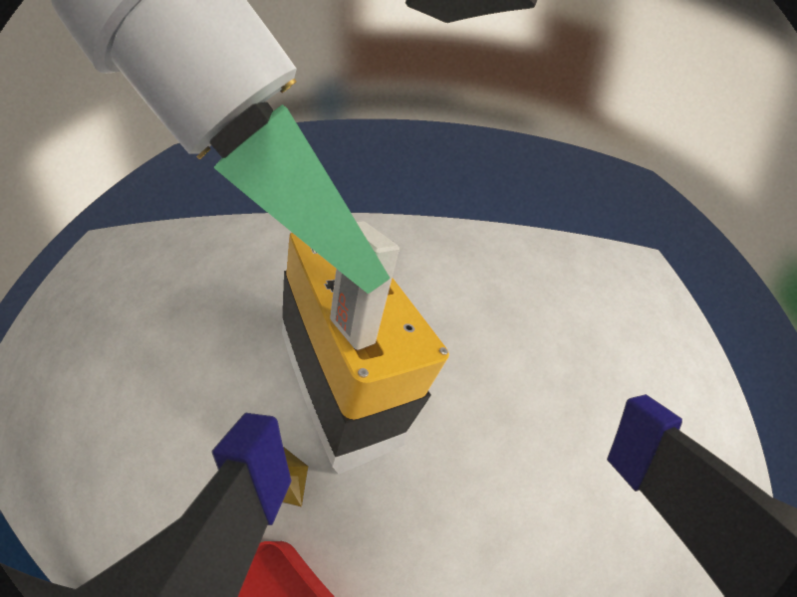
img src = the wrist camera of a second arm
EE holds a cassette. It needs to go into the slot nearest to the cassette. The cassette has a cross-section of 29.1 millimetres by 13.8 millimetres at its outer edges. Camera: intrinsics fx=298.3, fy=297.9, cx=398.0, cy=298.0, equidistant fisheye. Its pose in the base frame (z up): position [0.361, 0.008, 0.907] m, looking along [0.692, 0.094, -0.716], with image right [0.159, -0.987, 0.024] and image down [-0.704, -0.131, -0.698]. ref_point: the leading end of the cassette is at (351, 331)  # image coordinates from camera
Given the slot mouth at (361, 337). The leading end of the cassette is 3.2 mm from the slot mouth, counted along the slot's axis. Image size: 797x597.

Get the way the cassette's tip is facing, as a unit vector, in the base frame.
[-0.21, 0.17, -0.96]

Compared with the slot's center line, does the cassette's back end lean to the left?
Yes

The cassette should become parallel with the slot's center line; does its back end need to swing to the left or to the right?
Right
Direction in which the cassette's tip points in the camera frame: [-0.23, 0.80, 0.56]

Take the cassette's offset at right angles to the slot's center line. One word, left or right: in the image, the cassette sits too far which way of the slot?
left

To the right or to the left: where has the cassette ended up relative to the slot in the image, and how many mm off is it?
To the left, 6.3 mm

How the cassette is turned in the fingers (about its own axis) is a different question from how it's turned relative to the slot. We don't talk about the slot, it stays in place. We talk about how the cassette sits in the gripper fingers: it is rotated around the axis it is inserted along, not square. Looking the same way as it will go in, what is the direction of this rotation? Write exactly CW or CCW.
CCW

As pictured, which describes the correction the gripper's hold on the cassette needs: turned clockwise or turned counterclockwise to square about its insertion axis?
It needs to be turned clockwise.
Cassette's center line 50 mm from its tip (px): (366, 252)

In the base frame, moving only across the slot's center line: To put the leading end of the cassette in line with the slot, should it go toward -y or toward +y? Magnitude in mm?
-y, 6.1 mm

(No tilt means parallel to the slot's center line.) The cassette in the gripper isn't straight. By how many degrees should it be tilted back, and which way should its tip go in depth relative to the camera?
3°, tip away from the camera

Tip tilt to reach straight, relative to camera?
3° away from the camera.

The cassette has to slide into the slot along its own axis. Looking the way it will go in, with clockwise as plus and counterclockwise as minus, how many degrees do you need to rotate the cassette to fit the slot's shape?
+10°
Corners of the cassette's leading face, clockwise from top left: (331, 319), (347, 315), (373, 343), (356, 349)

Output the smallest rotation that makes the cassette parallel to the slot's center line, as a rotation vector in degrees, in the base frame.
[3, -2, -1]
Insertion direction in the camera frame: [-0.27, 0.76, 0.59]
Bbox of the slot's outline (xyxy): [340, 317, 385, 360]
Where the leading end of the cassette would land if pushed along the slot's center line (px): (350, 335)
